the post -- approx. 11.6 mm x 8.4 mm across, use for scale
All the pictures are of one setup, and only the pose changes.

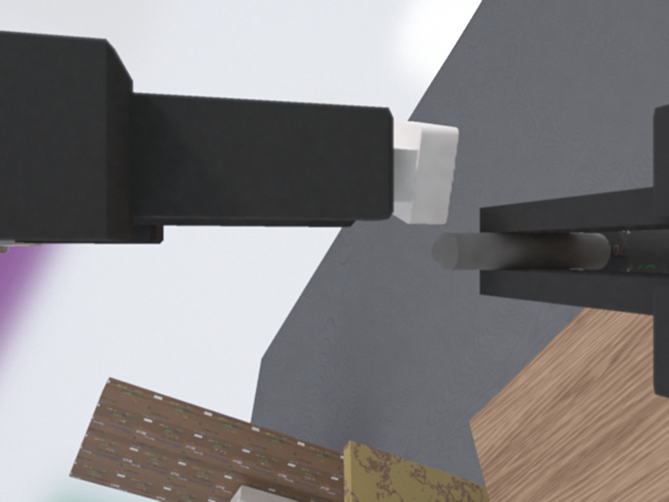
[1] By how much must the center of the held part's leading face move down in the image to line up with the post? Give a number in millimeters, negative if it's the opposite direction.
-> 17.9
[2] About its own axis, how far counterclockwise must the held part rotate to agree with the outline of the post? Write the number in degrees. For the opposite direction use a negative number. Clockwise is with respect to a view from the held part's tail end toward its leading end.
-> 17
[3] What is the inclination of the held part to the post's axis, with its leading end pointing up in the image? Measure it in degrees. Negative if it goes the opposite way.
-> 0
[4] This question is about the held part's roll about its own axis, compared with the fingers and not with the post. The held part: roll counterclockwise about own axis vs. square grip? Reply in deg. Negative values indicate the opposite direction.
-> -17
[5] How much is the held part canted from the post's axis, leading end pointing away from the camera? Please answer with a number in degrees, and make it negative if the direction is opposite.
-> 3
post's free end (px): (438, 251)
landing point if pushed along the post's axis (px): (439, 170)

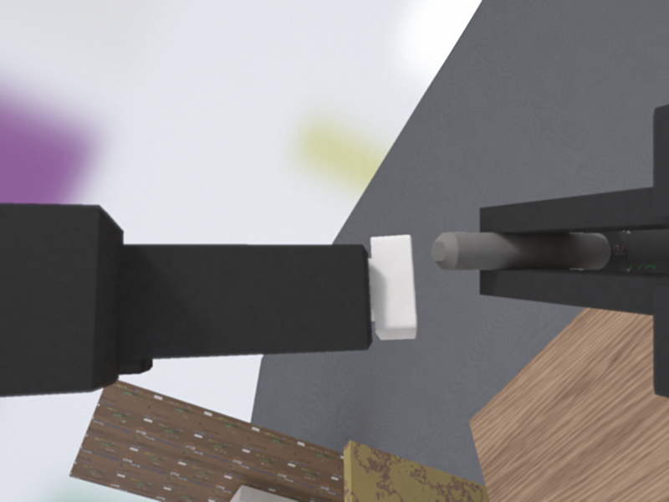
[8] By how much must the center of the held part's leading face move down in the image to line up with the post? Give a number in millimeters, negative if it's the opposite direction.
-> -8.6
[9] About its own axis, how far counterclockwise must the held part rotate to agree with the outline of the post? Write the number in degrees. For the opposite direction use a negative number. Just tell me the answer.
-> -14
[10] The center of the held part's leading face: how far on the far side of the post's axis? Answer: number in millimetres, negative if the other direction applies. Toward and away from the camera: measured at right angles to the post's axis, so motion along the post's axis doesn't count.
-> -0.5
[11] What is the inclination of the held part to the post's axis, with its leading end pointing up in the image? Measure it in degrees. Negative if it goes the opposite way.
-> 3
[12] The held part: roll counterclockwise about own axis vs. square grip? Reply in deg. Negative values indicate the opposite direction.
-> 4
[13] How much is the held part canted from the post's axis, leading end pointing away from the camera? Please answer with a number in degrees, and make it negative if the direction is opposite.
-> -20
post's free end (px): (438, 251)
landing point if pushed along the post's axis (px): (439, 289)

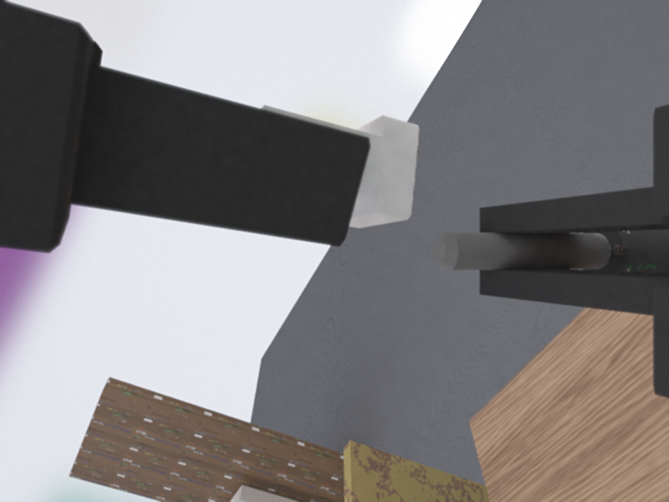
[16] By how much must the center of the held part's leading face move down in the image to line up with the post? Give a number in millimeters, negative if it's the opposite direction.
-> 15.4
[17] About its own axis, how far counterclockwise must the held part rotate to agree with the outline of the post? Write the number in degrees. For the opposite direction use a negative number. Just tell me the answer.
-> -3
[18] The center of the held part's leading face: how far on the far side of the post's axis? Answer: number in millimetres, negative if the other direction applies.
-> 1.5
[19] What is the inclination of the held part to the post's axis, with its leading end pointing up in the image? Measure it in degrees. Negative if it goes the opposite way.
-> -9
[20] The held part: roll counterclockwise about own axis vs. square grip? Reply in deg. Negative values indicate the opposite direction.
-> 21
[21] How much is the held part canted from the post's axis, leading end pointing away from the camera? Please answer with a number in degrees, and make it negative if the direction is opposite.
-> 12
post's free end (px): (438, 251)
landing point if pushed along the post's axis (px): (437, 182)

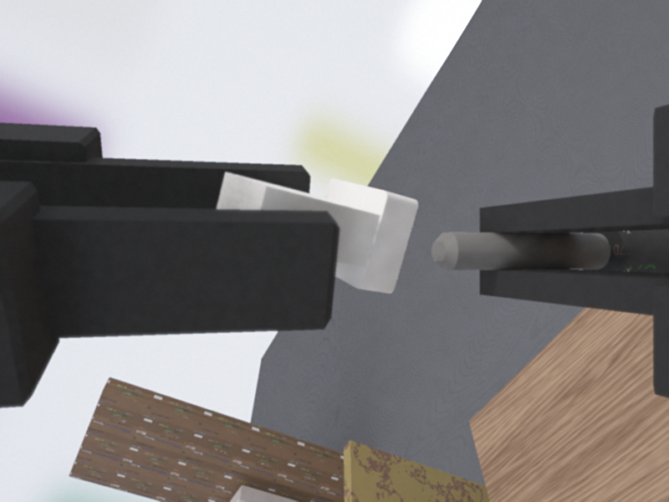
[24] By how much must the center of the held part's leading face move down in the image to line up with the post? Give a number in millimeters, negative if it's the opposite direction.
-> 3.2
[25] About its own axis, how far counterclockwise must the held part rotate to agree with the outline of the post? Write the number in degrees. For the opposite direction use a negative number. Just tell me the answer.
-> 12
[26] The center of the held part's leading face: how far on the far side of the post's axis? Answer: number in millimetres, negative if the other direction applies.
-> 0.3
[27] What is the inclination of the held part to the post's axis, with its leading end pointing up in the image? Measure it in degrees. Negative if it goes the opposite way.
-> -10
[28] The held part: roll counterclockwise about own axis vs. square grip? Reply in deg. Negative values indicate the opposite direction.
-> 14
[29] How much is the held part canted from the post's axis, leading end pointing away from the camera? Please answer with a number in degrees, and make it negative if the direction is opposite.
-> 20
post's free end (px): (438, 251)
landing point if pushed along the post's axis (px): (437, 237)

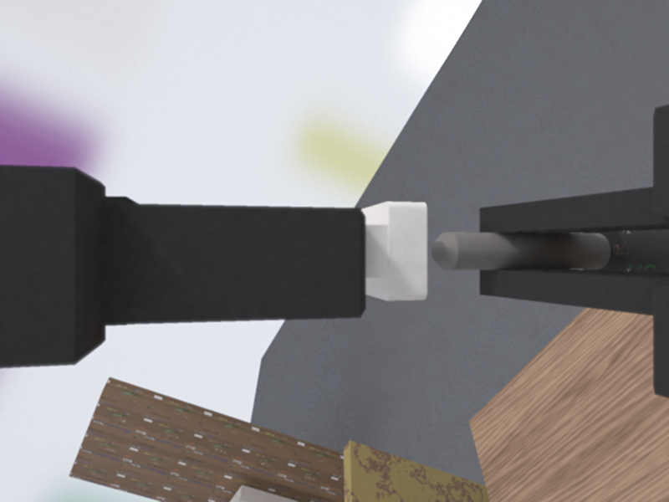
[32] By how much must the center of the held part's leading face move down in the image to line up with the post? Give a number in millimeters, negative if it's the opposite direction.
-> 0.0
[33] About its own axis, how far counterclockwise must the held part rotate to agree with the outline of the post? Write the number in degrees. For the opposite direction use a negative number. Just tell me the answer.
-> 0
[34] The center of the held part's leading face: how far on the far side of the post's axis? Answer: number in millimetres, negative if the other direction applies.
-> 0.0
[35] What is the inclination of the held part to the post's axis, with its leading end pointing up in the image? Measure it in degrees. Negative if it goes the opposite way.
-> 0
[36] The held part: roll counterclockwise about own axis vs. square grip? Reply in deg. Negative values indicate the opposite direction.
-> 0
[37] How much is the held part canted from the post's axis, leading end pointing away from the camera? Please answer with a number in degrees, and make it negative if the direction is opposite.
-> 0
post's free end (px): (438, 251)
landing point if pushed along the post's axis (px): (438, 251)

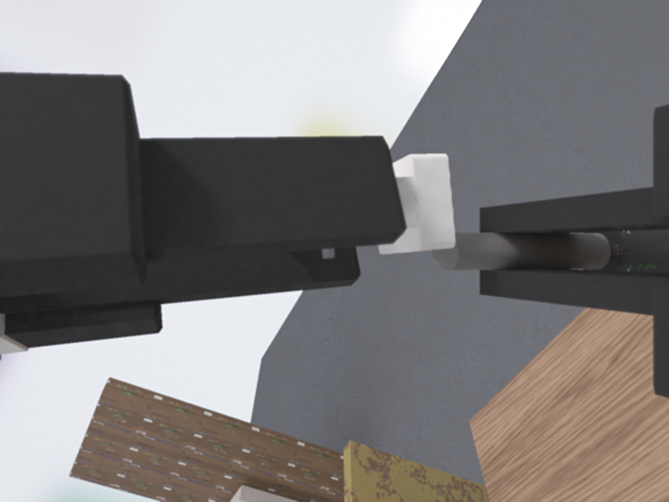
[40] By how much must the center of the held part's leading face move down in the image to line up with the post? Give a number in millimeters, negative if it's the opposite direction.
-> 10.0
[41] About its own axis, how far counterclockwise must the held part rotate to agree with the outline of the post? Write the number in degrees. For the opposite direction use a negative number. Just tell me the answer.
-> -2
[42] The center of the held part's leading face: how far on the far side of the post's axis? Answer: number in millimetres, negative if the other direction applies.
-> 2.3
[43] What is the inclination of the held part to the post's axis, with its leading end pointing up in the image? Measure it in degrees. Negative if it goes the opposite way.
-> 4
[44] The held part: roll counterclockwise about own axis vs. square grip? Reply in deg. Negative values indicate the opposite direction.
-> -17
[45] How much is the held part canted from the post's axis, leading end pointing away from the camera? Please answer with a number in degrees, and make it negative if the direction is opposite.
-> 4
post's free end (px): (438, 251)
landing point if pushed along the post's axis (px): (434, 207)

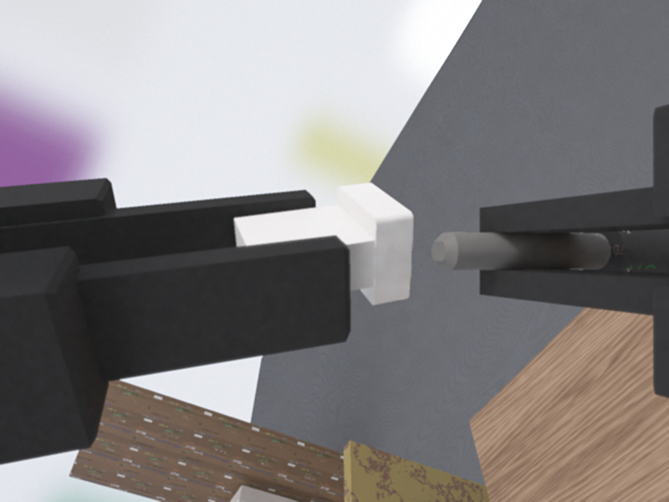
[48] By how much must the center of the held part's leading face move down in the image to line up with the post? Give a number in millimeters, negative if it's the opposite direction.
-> 2.9
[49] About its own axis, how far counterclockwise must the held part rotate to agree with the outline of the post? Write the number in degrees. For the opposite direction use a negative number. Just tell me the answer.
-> 24
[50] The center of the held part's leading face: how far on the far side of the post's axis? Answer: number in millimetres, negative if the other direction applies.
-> 1.8
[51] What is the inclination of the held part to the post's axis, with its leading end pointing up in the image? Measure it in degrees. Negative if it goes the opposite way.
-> 8
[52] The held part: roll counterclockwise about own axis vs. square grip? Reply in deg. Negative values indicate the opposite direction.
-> 0
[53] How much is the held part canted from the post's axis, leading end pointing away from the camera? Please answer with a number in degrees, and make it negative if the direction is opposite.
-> 5
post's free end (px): (438, 251)
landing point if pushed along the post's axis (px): (435, 238)

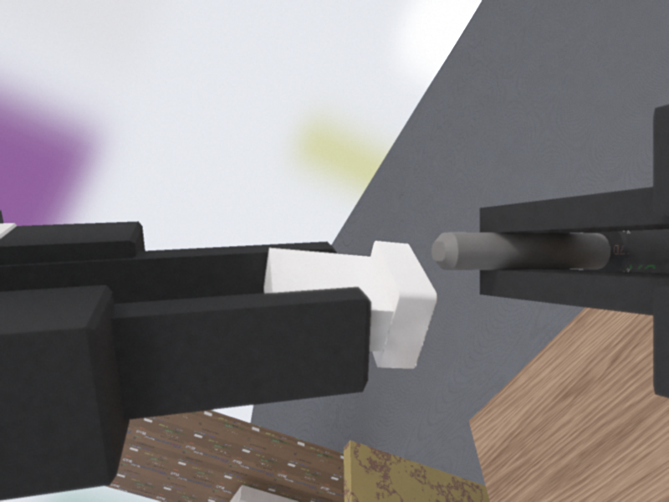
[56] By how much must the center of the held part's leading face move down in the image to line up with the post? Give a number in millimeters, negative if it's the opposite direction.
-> -11.7
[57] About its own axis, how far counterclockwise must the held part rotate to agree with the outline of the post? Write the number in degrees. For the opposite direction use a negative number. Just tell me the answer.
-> 29
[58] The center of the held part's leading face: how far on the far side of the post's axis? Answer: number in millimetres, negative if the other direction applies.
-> 3.0
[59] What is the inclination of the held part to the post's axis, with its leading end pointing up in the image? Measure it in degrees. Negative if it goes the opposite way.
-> -5
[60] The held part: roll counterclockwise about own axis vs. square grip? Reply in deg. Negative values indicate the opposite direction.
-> -11
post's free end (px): (438, 251)
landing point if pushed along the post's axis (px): (434, 303)
